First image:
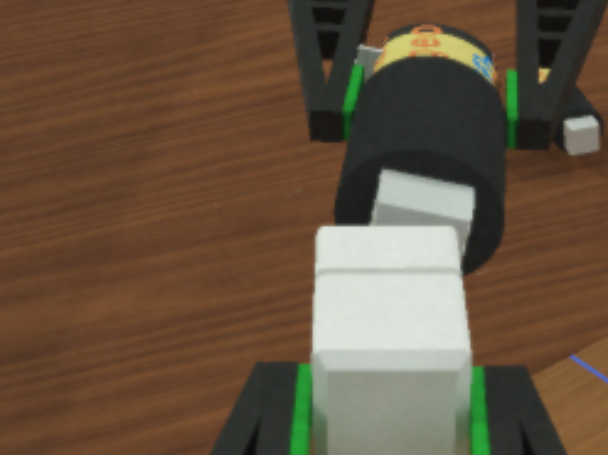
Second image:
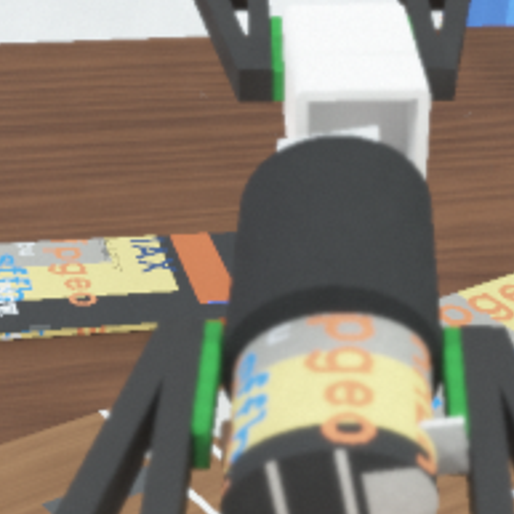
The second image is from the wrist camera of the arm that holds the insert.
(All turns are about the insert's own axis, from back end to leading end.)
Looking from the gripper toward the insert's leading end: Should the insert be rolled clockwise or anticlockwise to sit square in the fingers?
clockwise
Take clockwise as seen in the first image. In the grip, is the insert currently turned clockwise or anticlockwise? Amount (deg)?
clockwise, 10°
